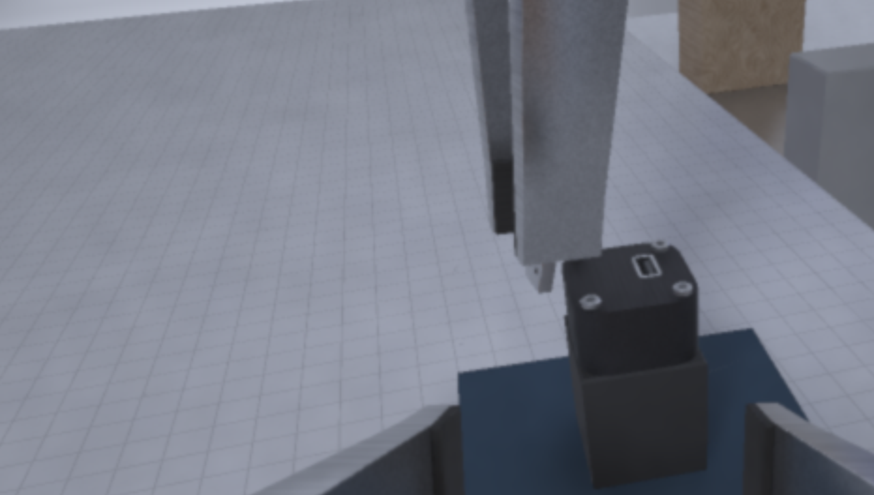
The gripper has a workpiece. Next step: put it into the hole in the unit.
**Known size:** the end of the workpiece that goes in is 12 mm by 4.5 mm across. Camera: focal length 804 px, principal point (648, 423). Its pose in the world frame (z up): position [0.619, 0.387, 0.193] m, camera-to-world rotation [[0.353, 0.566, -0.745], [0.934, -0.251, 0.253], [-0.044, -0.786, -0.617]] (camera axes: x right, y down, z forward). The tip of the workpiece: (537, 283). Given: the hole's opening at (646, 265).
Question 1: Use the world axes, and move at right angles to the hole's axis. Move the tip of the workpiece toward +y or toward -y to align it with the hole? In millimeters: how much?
34.4 mm +y
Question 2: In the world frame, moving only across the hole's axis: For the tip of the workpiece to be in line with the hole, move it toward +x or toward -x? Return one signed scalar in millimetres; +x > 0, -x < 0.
+1.5
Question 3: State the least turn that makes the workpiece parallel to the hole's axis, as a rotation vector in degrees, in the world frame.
[15, -3, 0]
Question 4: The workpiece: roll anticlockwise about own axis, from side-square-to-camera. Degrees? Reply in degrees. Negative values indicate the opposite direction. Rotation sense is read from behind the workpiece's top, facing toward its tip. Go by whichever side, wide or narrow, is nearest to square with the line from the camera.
+24
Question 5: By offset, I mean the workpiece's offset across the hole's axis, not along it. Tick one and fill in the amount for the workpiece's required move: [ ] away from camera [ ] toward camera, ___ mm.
Away from camera, 7.5 mm
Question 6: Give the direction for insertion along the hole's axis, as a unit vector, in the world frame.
[0.00, 0.00, -1.00]
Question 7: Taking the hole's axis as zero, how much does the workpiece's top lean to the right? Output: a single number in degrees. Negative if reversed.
+15
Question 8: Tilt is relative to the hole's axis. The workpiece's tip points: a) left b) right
a
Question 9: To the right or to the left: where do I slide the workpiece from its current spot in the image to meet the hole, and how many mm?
To the right, 33.6 mm
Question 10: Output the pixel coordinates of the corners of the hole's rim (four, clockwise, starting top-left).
(634, 258), (650, 256), (658, 273), (642, 276)
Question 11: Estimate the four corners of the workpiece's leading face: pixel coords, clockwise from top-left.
(524, 274), (538, 274), (551, 293), (537, 293)
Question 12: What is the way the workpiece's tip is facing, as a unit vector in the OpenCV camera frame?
[-0.22, 0.80, 0.57]
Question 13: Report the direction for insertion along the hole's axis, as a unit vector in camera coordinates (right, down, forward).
[0.04, 0.79, 0.62]
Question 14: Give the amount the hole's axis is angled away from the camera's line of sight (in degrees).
63
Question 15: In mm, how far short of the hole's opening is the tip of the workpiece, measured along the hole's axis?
1.1 mm
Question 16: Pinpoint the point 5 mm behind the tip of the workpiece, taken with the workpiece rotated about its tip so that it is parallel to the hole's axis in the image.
(535, 268)
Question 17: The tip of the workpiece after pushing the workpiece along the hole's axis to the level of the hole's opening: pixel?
(538, 286)
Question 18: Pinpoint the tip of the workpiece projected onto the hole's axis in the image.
(646, 262)
